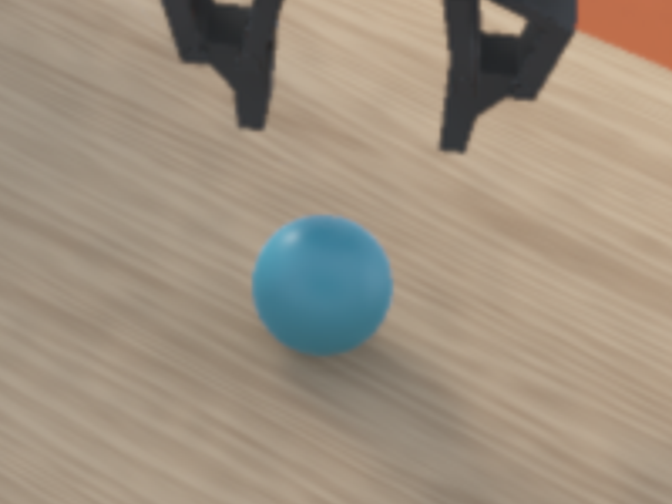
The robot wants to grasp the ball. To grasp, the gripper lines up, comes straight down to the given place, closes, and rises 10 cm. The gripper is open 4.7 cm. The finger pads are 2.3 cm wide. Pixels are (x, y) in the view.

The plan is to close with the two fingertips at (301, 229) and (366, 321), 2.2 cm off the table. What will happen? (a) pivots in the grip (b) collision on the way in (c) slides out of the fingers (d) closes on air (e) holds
e
